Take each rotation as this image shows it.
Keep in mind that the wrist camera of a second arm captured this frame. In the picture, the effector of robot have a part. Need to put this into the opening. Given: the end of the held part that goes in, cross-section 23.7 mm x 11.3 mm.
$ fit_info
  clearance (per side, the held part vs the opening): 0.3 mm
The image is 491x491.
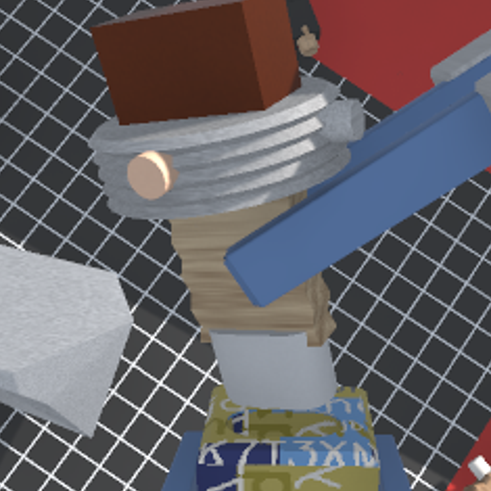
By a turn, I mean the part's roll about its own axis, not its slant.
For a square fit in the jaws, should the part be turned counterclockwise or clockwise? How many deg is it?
29° counterclockwise

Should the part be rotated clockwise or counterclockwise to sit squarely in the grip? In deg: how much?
29° counterclockwise
